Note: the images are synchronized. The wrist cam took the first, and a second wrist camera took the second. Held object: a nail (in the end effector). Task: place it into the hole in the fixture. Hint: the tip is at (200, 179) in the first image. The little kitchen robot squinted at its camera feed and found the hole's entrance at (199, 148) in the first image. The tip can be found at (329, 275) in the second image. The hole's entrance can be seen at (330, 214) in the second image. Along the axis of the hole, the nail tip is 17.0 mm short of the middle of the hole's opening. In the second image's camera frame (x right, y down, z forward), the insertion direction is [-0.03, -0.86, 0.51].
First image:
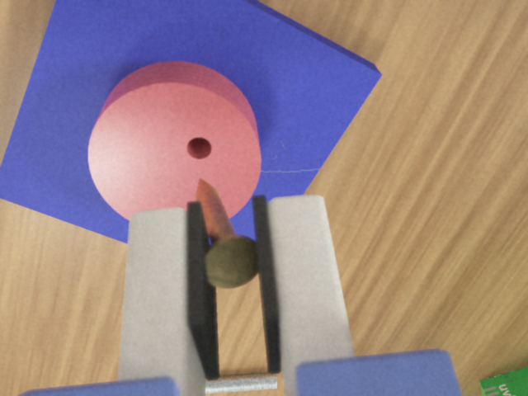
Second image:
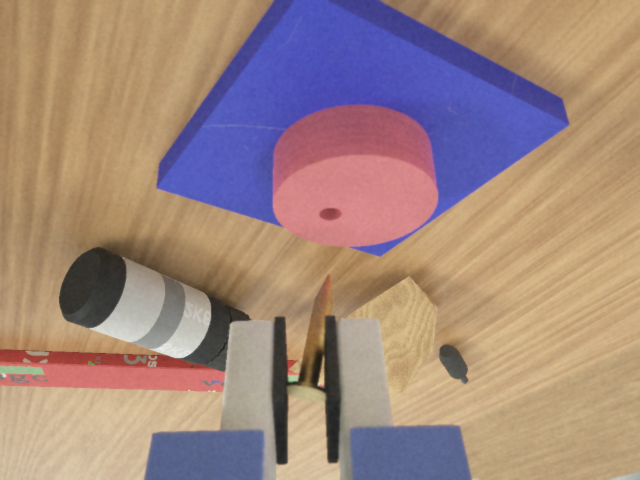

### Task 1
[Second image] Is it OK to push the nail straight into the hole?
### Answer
Not yet. Swing the nail's tail end 12° right, pivoting on its tip. Move the nail 1 mm right and 1 mm closer to the camera. Then push it straight in.
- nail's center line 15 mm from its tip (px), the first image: (215, 217)
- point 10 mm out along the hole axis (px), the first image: (198, 168)
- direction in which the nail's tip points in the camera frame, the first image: [-0.28, -0.49, 0.82]
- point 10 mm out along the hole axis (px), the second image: (331, 248)
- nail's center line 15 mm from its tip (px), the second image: (317, 332)
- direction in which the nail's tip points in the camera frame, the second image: [0.18, -0.85, 0.49]
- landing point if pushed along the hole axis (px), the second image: (326, 216)
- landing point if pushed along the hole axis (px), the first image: (202, 143)
